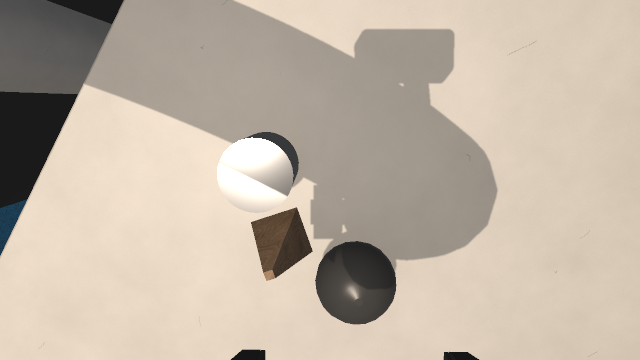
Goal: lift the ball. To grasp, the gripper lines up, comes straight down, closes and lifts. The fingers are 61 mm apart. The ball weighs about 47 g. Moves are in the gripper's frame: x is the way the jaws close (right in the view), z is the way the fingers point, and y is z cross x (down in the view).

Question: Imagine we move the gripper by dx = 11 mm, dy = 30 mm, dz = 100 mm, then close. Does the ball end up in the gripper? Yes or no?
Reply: No
